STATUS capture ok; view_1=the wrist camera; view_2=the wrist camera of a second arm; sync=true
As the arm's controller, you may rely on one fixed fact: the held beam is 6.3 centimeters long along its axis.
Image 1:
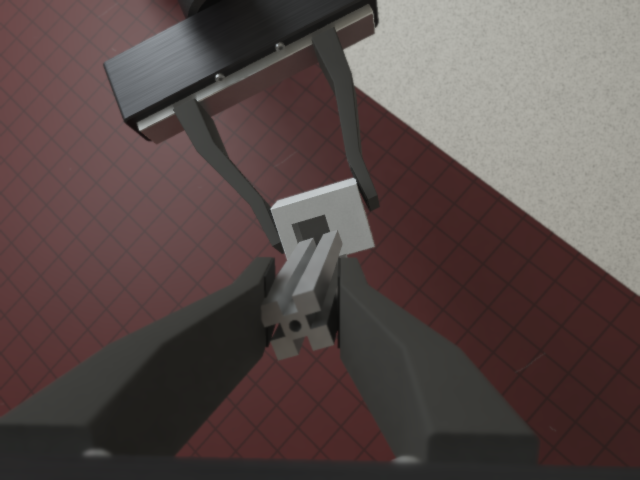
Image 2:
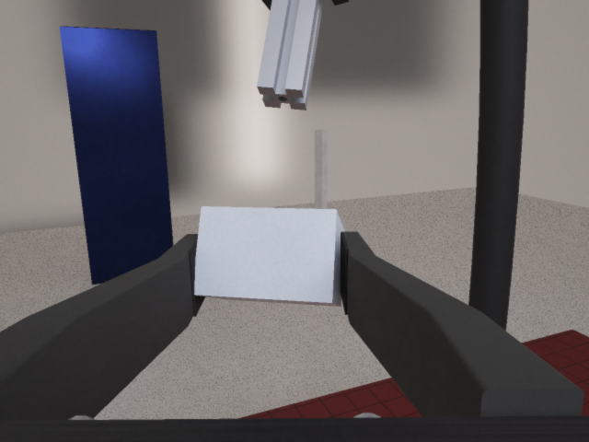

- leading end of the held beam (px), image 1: [325, 254]
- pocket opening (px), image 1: [313, 235]
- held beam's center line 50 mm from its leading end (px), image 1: [303, 305]
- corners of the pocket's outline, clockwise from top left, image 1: [291, 224], [324, 214], [334, 247], [301, 256]
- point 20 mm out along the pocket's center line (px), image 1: [310, 246]
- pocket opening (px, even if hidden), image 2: [295, 220]
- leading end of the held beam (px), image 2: [282, 98]
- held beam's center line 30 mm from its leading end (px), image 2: [295, 20]
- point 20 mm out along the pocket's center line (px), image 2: [299, 160]
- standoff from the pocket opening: 42 mm
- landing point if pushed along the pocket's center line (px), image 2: [273, 219]
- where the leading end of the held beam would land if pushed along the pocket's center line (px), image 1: [328, 231]
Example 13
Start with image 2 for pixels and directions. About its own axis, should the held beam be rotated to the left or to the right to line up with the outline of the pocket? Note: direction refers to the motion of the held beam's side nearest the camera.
left
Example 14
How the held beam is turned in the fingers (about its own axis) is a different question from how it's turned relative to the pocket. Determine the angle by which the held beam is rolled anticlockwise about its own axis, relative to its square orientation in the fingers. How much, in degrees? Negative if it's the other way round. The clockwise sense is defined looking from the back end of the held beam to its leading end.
+20
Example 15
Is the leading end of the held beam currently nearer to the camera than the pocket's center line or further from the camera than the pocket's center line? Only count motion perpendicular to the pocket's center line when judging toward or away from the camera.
further
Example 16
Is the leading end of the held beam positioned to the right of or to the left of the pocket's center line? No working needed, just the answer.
left
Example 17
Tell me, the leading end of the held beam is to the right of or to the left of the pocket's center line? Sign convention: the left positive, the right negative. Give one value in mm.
+7
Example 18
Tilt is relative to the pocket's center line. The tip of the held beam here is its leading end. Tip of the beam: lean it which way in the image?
Right
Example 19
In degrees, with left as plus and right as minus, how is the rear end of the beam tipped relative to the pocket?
-5°
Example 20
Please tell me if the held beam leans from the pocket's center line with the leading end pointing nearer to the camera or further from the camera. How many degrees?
further, 1 degree
